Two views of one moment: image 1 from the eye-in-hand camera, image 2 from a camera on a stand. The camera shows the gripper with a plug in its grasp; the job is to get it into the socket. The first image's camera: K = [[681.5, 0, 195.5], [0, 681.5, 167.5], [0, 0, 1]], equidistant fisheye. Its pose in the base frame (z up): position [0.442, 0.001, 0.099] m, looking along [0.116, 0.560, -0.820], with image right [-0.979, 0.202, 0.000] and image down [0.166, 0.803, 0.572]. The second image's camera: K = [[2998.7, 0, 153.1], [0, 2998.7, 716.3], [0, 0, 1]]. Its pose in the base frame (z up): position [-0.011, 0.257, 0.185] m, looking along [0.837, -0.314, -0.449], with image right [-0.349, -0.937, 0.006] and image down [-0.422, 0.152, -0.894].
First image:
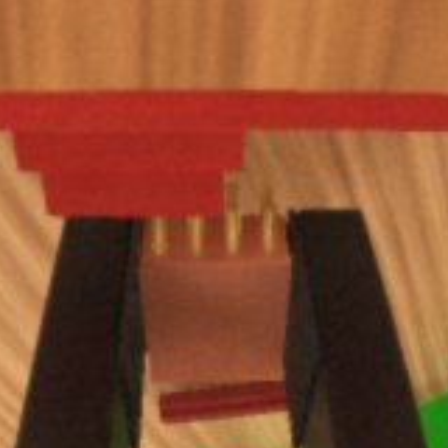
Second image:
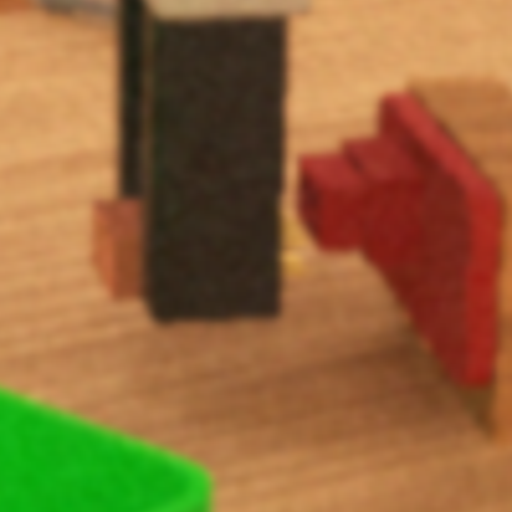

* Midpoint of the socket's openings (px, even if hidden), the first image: (137, 190)
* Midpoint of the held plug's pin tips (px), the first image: (213, 196)
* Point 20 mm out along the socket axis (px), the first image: (144, 298)
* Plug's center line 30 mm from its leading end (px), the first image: (215, 341)
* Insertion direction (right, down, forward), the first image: [0.00, -0.82, -0.57]
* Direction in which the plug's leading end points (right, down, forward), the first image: [-0.02, -0.83, -0.56]
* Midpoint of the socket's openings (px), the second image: (307, 202)
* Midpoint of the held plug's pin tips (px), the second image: (295, 243)
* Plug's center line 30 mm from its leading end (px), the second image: (124, 249)
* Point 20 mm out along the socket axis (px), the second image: (195, 207)
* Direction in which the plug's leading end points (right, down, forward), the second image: [0.98, -0.06, 0.17]
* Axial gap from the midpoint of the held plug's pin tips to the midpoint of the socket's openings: 4.0 mm
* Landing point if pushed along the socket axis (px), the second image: (317, 242)
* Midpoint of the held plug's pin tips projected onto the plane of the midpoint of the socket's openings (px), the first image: (214, 172)

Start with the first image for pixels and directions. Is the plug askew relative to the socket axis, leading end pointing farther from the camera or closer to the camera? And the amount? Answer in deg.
Farther, 1°

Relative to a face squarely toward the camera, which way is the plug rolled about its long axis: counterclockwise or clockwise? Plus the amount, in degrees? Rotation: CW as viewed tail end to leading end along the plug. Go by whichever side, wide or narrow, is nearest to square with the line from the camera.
Clockwise, 1°

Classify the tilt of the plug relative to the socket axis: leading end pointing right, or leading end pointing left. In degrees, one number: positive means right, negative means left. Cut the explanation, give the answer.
-1

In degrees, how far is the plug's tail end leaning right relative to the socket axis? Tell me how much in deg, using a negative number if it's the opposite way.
1

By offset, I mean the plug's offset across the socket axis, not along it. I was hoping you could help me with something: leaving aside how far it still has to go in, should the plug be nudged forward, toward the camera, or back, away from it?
forward

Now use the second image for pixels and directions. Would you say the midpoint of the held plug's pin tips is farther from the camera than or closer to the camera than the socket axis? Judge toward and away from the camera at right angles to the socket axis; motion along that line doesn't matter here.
Closer

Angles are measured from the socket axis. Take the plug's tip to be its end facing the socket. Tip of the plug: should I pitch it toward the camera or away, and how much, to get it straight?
Toward, 2°

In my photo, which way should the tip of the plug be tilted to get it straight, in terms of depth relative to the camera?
Toward the camera
